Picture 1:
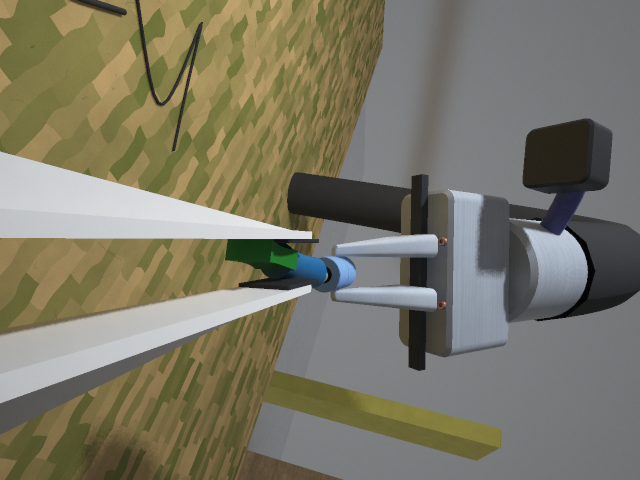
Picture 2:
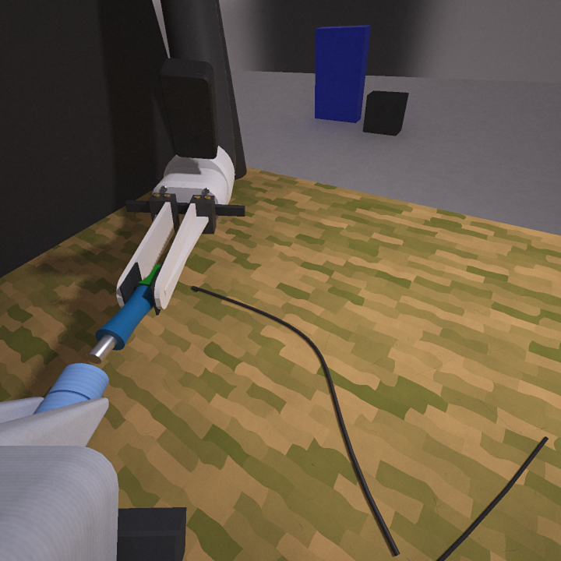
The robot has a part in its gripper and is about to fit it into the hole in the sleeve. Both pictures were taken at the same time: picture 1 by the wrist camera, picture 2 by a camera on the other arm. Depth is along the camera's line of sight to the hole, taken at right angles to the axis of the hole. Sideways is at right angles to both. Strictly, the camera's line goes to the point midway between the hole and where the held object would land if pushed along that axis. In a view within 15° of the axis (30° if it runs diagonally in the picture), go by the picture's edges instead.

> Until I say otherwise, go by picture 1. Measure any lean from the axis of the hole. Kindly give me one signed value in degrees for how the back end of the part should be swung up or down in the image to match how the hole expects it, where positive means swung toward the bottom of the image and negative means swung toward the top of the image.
+10°
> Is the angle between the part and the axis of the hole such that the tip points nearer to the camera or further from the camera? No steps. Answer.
Further
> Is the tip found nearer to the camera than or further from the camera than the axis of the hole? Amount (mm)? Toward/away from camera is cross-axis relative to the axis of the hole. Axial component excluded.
1.5 mm nearer
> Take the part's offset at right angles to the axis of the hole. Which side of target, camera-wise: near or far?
Near.
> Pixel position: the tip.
(321, 275)
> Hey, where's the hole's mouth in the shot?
(323, 274)
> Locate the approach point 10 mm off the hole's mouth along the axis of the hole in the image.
(315, 275)
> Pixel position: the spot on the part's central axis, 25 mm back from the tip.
(298, 267)
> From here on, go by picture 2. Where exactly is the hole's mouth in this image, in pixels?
(87, 376)
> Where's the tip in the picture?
(94, 359)
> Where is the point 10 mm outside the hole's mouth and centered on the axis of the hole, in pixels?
(98, 356)
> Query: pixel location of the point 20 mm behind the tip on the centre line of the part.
(122, 325)
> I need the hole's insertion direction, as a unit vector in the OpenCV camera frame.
[0.04, 0.60, -0.80]
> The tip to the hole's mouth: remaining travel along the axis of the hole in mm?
7.1 mm
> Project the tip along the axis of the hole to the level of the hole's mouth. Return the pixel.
(85, 373)
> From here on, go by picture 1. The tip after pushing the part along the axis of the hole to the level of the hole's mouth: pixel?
(326, 274)
